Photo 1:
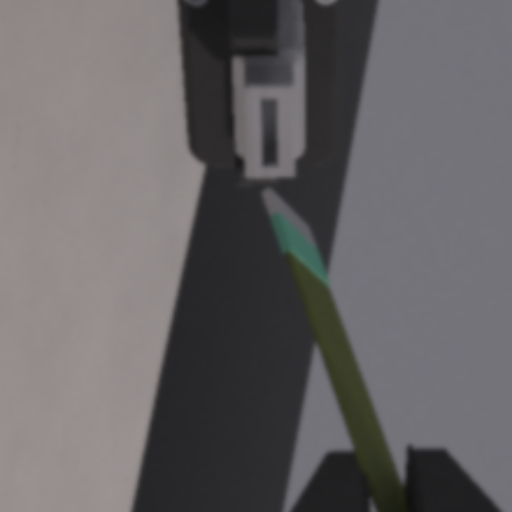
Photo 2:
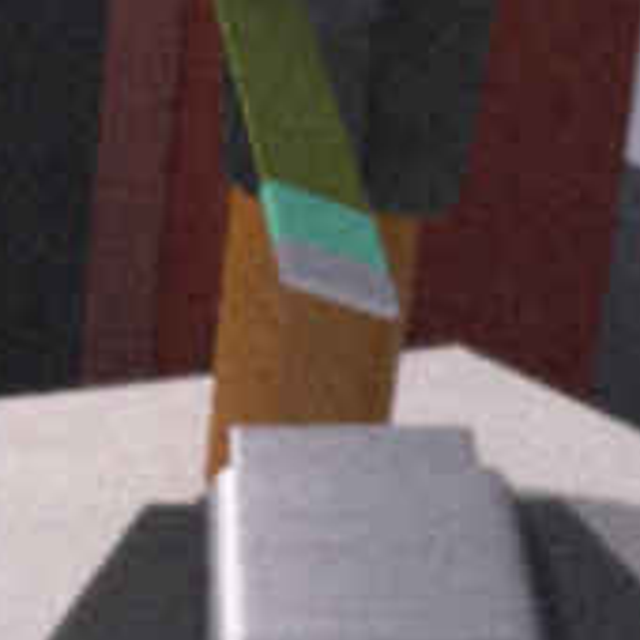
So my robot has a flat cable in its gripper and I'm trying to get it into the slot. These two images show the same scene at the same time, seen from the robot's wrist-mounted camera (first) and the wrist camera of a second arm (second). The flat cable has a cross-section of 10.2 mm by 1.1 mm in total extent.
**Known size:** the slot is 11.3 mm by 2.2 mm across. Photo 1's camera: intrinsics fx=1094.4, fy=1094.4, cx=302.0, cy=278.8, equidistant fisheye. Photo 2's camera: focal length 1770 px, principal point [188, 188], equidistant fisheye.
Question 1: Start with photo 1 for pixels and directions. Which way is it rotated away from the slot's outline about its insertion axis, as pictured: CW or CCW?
CCW

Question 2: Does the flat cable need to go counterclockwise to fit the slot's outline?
No

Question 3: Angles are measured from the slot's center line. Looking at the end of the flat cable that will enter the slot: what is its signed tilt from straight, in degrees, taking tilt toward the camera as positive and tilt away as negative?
8°

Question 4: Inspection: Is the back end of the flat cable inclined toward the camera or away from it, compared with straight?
The back end is inclined 8° away from the camera.

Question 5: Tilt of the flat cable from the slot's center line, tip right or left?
left

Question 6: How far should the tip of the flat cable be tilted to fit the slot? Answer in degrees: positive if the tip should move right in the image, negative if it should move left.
+14°

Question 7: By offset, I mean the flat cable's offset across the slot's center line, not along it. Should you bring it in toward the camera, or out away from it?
Out away from it
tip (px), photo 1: [285, 209]
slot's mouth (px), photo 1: [269, 133]
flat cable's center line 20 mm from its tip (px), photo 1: [331, 336]
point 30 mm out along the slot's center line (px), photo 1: [269, 285]
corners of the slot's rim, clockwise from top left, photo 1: [260, 100], [277, 99], [277, 165], [262, 166]
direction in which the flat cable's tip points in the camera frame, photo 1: [-0.27, -0.76, 0.59]
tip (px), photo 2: [343, 297]
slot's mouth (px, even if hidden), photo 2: [348, 463]
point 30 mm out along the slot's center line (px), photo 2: [320, 232]
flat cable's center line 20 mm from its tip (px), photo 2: [293, 118]
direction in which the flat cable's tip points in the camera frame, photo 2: [0.14, 0.69, -0.71]
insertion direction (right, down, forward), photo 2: [0.00, 0.50, -0.87]
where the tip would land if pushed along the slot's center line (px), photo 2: [361, 439]
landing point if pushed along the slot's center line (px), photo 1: [284, 128]

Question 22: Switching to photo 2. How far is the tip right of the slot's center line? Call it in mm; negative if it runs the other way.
1
